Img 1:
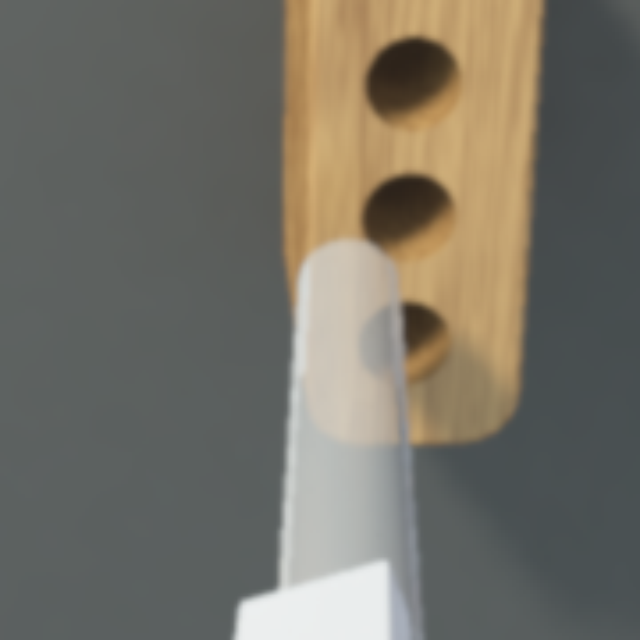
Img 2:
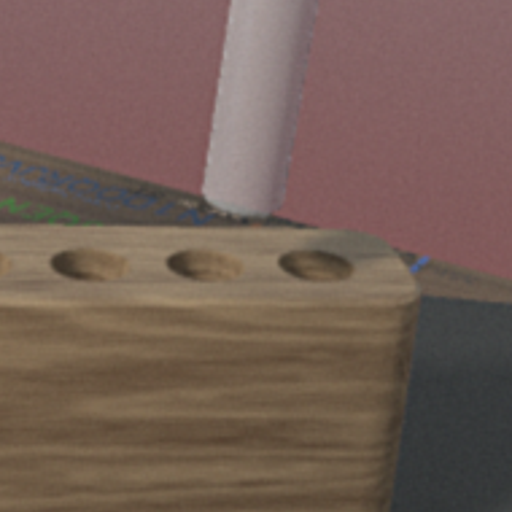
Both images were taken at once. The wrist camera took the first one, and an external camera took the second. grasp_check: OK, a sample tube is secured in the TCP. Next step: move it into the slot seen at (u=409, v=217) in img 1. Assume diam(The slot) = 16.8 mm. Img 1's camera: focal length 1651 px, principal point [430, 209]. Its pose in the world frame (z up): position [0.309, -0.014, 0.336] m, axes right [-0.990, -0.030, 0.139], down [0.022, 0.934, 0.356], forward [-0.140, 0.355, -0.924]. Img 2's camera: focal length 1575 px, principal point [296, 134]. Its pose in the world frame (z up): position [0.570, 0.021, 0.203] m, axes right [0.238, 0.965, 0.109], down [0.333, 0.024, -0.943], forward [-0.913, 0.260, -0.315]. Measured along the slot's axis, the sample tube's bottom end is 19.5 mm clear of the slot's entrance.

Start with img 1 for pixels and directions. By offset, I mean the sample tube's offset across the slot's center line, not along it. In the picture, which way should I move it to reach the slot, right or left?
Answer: right

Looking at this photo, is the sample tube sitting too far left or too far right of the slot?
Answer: It's sitting too far left.

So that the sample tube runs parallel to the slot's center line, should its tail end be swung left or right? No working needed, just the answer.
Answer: right
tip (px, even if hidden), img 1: [348, 282]
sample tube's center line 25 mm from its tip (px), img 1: [349, 353]
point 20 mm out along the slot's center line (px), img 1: [424, 262]
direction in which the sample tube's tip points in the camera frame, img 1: [-0.05, -0.38, 0.92]
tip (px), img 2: [242, 200]
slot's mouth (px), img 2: [205, 265]
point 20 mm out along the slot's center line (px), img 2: [214, 175]
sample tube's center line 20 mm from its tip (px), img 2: [257, 108]
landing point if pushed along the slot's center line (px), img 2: [233, 289]
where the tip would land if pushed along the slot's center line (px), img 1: [338, 237]

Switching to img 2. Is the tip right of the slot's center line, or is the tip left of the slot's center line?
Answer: right

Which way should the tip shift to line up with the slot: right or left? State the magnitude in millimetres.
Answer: 6 mm left

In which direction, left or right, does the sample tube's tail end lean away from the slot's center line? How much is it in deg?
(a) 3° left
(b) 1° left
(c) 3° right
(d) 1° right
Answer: c

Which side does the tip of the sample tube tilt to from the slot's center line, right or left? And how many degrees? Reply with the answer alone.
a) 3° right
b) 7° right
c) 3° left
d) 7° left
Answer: c
